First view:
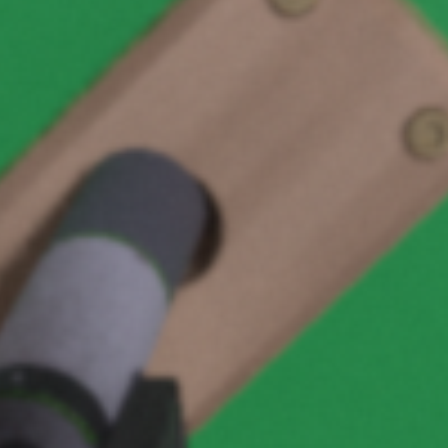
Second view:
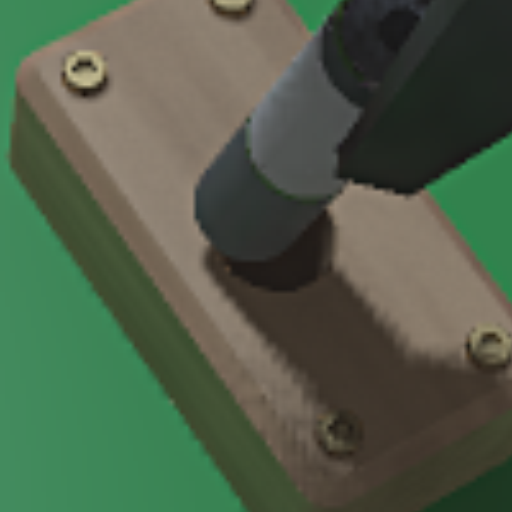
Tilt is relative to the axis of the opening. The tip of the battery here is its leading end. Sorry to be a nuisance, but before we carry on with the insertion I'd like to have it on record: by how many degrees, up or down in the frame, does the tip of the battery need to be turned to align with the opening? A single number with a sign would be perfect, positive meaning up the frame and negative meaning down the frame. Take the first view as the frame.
-10°
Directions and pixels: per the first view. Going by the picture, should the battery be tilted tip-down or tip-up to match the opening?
tip-down
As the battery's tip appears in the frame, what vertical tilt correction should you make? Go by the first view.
Tip tilted down
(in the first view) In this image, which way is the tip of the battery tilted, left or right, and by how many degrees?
Right, 7 degrees
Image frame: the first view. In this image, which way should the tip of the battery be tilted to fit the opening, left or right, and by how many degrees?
Left, 7 degrees
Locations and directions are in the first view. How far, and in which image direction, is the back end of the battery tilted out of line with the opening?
7° to the left
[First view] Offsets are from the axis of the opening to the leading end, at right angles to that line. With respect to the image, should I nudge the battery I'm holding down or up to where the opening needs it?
down
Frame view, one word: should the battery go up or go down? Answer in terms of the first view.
down
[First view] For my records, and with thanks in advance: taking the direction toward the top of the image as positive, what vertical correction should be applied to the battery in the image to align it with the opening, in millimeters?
-3.3 mm
